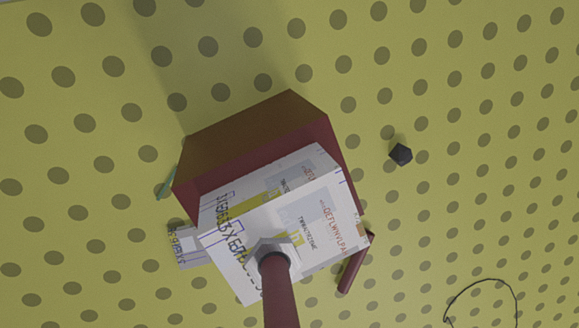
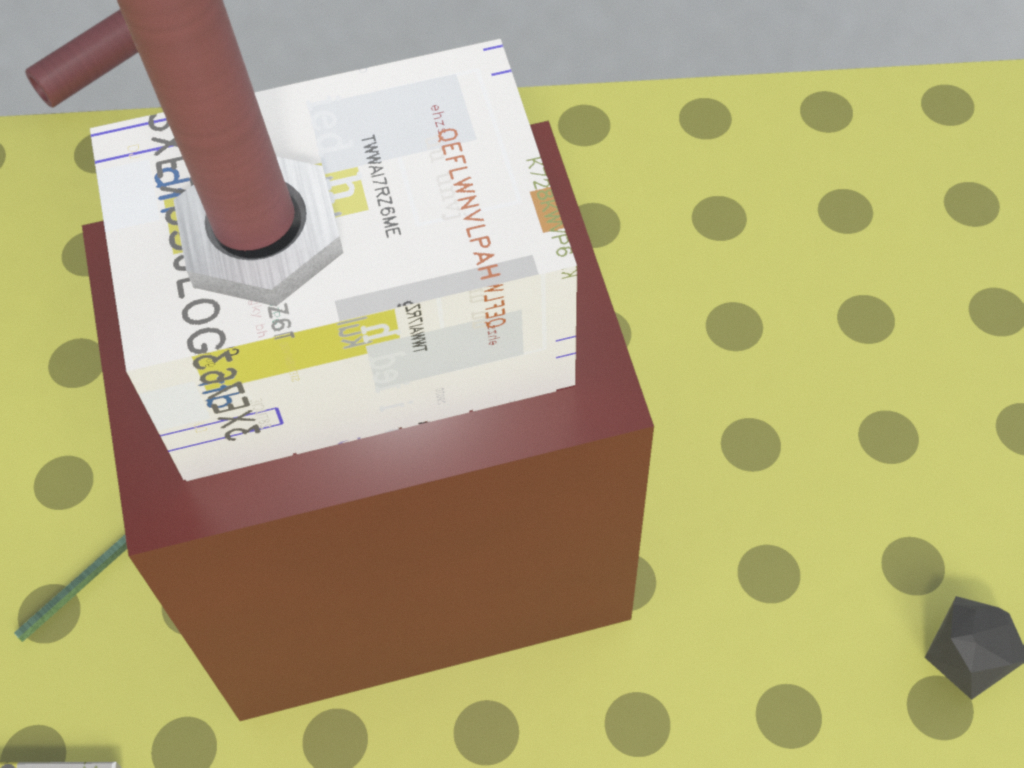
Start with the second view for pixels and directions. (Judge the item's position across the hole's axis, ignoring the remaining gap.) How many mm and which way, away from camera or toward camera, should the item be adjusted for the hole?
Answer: 0.6 mm away from the camera.
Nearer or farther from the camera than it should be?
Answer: nearer
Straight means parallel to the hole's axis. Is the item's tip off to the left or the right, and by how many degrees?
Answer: The right, 2°
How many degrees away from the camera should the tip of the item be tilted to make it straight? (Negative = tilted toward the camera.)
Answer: 7°
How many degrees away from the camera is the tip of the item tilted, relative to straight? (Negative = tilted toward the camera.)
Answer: -7°
